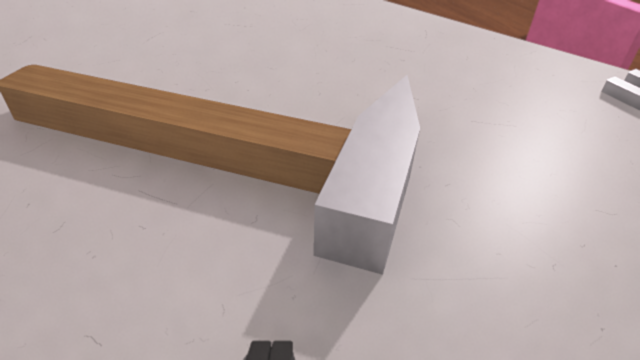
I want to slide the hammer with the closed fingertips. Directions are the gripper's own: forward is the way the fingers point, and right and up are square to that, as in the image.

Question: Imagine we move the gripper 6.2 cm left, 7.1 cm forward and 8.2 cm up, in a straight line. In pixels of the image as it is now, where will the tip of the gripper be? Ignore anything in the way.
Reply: (142, 95)

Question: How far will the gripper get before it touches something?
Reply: All the way
